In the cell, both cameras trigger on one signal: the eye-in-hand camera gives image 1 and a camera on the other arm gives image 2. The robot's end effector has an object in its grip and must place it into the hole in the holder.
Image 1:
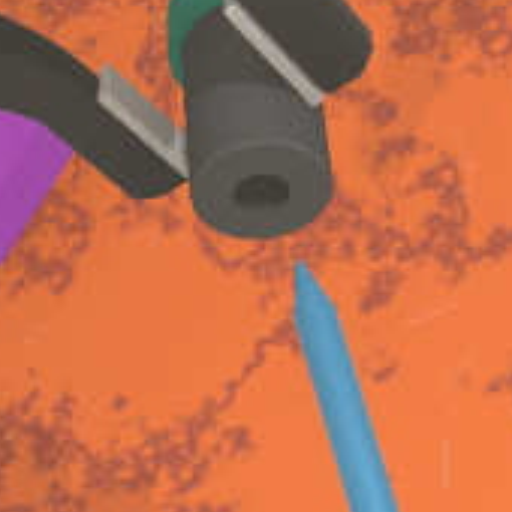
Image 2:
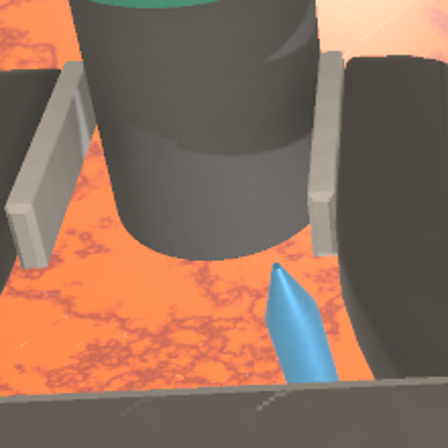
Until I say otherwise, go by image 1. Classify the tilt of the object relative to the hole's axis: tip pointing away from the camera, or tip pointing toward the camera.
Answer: toward

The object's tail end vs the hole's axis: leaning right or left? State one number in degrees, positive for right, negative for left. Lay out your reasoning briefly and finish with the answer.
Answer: Tip at (298, 261)
20 mm back along its center line: (346, 417)
If it were straight, that would be at (315, 413)
The difference has a component of 30.1 px right
At about 9.67 px/mm, that's 30.1 / 9.67 = 3.1 mm
Its tail end leans asin(3.1 / 20) = 9° that way, so its tip points left
Answer: 9
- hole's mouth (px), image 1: (261, 194)
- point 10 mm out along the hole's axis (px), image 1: (268, 263)
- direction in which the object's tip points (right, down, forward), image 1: [-0.22, -0.89, 0.39]
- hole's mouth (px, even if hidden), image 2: (225, 189)
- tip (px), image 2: (276, 265)
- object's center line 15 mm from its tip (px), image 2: (307, 363)
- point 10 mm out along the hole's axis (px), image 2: (241, 282)
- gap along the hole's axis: 10.1 mm
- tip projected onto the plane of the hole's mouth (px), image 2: (263, 171)
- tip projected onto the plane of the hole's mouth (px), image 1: (290, 191)
